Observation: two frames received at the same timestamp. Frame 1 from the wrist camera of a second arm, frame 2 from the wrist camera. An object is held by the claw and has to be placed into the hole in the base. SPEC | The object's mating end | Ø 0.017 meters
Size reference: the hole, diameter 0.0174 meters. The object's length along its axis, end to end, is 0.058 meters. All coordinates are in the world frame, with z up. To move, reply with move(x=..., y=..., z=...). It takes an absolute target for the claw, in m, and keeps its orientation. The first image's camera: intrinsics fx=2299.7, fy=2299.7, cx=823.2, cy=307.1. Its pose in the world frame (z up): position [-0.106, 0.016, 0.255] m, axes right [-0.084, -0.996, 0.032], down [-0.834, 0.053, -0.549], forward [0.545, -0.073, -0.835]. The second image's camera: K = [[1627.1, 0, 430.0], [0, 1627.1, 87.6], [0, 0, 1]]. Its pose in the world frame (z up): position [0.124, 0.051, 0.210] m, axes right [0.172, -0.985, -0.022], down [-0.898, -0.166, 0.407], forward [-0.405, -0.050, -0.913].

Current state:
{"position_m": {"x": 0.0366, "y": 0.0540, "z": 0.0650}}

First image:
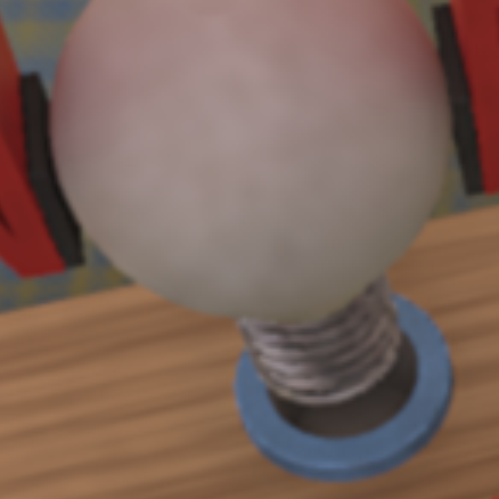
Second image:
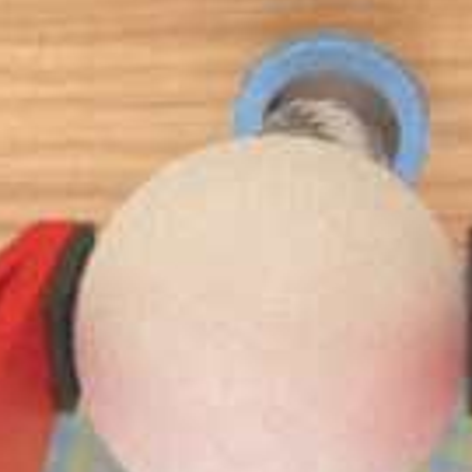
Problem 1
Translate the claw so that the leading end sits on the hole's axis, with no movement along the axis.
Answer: move(x=0.0369, y=0.0532, z=0.0650)
